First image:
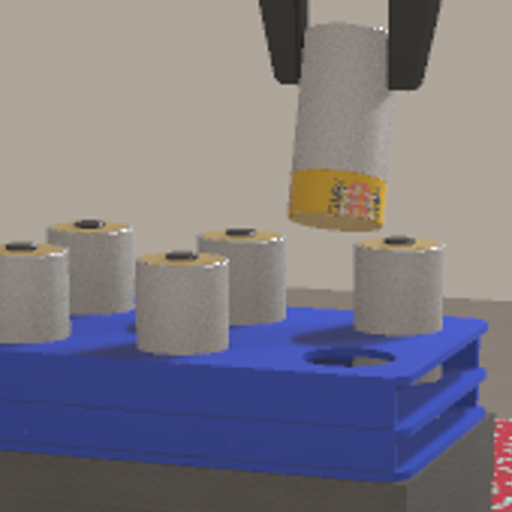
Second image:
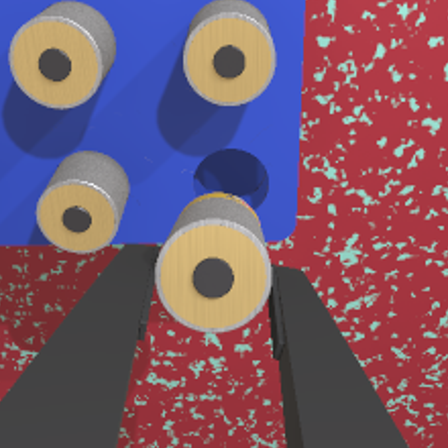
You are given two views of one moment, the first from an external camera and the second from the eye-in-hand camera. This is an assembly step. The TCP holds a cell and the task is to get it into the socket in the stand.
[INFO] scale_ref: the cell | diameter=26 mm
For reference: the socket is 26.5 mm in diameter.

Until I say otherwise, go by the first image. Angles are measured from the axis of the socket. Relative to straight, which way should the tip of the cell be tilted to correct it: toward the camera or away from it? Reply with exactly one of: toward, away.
away
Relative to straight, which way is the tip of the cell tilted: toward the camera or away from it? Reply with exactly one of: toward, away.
toward
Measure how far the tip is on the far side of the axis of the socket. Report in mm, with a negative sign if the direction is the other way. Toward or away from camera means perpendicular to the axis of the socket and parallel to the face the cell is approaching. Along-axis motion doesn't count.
1.0
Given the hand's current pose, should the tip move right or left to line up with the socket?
right
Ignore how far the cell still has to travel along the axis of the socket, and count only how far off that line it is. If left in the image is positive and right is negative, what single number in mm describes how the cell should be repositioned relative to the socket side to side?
-4.0 mm
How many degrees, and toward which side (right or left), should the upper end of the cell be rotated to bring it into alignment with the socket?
5.3° to the left
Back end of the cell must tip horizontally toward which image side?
Left
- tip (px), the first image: (334, 223)
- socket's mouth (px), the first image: (348, 357)
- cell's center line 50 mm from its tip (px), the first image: (353, 35)
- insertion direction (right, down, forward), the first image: [-0.01, 0.93, 0.36]
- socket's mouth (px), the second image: (230, 184)
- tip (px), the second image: (218, 235)
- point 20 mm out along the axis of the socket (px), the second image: (231, 210)
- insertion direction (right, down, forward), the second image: [0.00, -0.47, 0.88]
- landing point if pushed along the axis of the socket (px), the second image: (219, 185)
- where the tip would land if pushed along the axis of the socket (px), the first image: (333, 356)
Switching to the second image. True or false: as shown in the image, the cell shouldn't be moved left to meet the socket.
True
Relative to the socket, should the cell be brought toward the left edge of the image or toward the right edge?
It should be brought toward the right edge.
